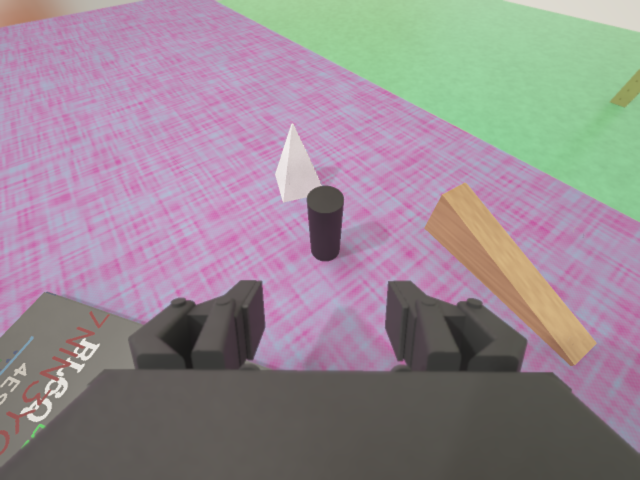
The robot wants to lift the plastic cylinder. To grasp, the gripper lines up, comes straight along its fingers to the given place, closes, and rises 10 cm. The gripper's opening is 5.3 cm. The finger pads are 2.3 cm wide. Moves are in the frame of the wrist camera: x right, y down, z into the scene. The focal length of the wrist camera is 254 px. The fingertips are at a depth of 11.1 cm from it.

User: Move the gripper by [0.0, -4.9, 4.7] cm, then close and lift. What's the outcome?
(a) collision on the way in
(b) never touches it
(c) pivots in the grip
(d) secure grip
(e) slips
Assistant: d

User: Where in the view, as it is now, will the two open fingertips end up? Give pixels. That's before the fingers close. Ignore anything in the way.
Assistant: [280, 206] and [366, 205]

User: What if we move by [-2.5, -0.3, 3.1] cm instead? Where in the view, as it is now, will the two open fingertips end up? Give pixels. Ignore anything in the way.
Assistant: [231, 285] and [326, 285]

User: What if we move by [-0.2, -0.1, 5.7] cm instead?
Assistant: [279, 281] and [359, 281]

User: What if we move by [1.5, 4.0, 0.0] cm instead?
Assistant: [297, 395] and [420, 396]

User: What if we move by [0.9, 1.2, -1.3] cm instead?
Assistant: [280, 344] and [418, 344]

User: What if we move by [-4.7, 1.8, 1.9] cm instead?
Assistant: [179, 330] and [283, 330]

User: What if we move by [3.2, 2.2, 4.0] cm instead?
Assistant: [333, 325] and [423, 325]

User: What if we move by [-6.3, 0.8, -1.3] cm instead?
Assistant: [92, 332] and [228, 333]

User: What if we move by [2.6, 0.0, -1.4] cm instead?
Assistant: [323, 313] and [463, 314]
